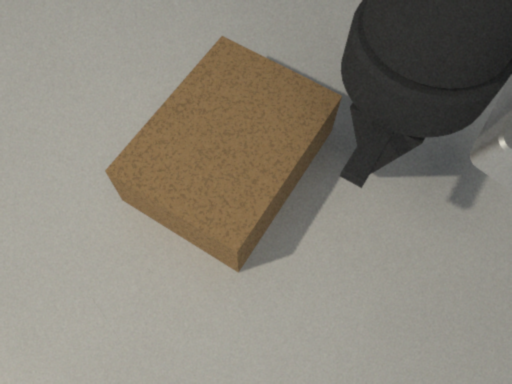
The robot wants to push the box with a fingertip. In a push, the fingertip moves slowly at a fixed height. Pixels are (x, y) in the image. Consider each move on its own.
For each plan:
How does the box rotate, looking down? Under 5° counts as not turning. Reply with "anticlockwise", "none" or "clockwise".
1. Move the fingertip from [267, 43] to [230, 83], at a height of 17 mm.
anticlockwise
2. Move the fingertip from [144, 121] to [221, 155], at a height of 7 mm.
none
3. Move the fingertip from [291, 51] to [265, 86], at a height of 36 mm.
none
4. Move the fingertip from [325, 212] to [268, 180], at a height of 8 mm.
none
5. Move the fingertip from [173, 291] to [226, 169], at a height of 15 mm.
none
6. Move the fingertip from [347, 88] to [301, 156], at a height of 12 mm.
clockwise
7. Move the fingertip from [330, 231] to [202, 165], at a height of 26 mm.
clockwise
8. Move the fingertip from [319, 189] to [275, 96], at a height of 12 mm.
anticlockwise
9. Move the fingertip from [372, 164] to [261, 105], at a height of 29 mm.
anticlockwise
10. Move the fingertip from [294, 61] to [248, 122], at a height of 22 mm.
none
